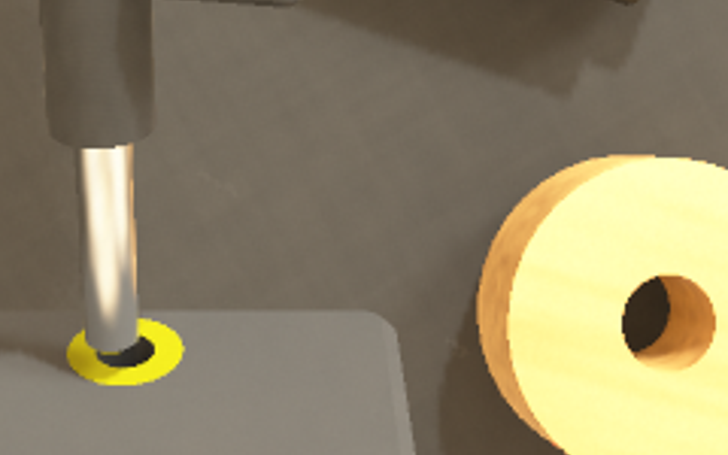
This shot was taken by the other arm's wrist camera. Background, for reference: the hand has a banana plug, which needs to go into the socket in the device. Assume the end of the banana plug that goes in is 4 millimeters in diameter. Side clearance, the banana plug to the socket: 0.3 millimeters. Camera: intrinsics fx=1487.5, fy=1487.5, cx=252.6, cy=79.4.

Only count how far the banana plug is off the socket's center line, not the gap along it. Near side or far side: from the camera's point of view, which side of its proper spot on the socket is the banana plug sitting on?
Near side

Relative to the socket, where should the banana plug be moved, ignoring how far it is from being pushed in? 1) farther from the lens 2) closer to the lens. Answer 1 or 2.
1

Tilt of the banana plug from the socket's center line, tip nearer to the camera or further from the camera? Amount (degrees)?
nearer, 1°

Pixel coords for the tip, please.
(112, 343)

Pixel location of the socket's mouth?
(125, 351)

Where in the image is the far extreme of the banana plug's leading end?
(111, 332)

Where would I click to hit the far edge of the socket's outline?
(124, 334)

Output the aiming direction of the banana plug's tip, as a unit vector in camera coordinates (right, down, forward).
[0.00, 0.91, 0.41]

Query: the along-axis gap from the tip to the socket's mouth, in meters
0.0027 m

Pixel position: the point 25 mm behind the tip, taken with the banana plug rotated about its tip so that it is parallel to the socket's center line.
(97, 33)
